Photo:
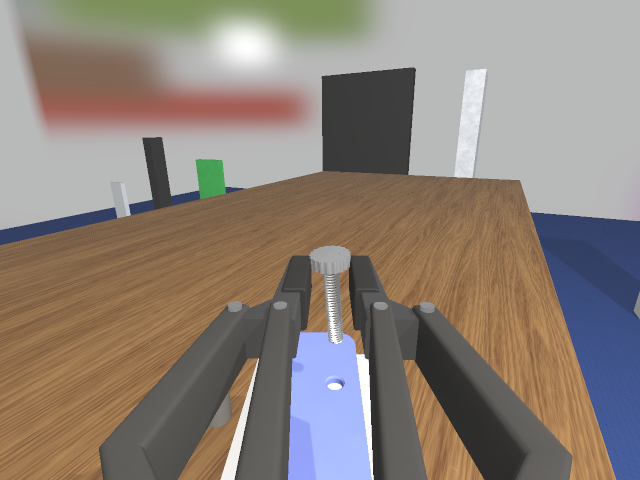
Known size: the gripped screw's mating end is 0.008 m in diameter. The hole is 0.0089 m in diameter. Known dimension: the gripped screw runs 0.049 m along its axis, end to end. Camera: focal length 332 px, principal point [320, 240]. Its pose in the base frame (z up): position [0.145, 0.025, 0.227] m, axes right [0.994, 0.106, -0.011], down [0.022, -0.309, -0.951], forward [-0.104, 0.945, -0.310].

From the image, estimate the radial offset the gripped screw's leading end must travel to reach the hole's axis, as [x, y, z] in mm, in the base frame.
[-0.5, -0.9, 0.0]
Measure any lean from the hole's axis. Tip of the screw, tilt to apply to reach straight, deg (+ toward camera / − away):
5°
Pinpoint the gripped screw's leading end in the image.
[335, 339]
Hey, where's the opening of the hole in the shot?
[334, 382]
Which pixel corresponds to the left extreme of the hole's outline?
[326, 382]
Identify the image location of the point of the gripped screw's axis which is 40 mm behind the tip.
[331, 271]
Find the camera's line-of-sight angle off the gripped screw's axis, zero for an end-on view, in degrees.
51°
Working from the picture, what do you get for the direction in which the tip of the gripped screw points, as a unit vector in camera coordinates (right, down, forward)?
[0.08, 0.92, 0.38]
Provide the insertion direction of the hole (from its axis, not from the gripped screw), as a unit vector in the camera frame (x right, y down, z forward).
[0.01, 0.95, 0.31]
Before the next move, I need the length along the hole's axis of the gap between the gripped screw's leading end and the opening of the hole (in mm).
26.6 mm
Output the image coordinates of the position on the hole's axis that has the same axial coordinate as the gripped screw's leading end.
[334, 340]
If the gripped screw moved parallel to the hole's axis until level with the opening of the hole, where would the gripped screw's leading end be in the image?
[335, 381]
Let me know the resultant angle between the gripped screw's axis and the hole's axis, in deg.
6°
